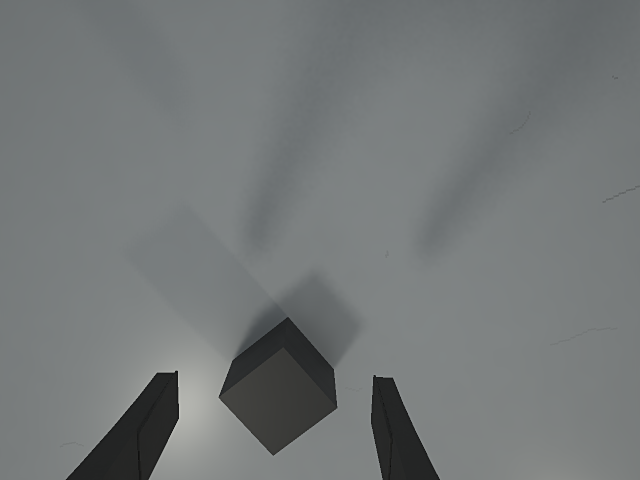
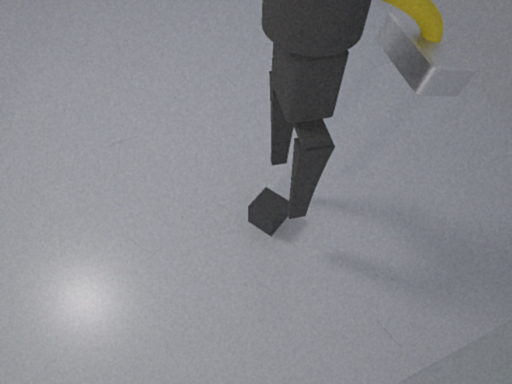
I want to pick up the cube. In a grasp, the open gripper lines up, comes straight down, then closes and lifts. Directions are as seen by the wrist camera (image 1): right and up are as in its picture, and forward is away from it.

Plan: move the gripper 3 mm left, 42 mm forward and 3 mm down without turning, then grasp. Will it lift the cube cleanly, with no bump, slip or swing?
Yes

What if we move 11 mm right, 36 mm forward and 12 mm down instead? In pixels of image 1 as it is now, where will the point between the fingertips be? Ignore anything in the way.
(311, 397)

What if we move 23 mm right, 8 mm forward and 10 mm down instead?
(345, 418)
